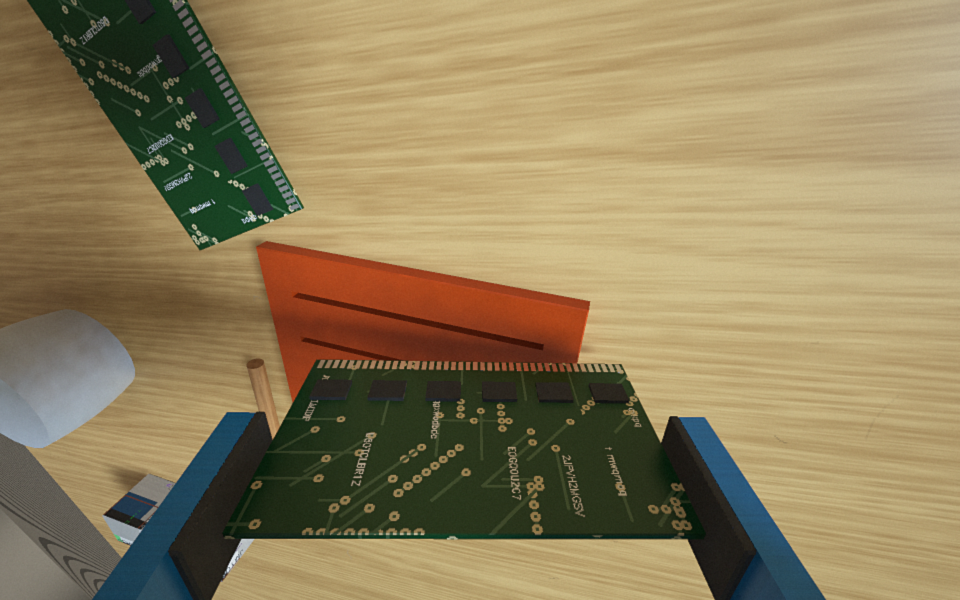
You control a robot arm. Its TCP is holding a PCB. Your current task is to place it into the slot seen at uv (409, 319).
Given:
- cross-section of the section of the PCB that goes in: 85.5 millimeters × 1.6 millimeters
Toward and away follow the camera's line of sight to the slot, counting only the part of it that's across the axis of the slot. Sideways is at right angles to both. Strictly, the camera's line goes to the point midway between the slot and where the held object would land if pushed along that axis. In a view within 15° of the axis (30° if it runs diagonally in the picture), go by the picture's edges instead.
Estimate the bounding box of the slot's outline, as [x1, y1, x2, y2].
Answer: [294, 291, 539, 349]
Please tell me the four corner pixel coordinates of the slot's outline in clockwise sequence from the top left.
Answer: [294, 291], [539, 343], [538, 349], [295, 297]
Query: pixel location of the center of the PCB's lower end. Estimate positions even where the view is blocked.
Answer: [470, 363]
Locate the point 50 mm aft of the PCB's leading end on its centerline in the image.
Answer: [468, 533]
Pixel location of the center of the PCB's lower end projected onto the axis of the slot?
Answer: [390, 343]
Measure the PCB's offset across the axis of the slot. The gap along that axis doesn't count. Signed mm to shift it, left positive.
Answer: 22.5 mm
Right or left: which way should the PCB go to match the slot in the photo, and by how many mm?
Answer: Left, 22.5 mm
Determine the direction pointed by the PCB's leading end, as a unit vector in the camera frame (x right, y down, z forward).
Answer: [-0.02, -0.47, 0.88]
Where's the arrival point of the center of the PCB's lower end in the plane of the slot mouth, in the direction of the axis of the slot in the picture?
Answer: [483, 336]
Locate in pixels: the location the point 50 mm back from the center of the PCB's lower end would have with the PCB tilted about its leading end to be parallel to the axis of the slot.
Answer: [390, 529]
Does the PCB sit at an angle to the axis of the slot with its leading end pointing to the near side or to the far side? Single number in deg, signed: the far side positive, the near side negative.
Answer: +10
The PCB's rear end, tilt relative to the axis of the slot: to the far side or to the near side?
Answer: Near side
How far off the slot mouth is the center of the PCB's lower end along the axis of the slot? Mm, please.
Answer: 13.6 mm
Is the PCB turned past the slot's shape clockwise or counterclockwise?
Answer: counterclockwise
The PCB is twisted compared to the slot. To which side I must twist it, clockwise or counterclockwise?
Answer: Clockwise
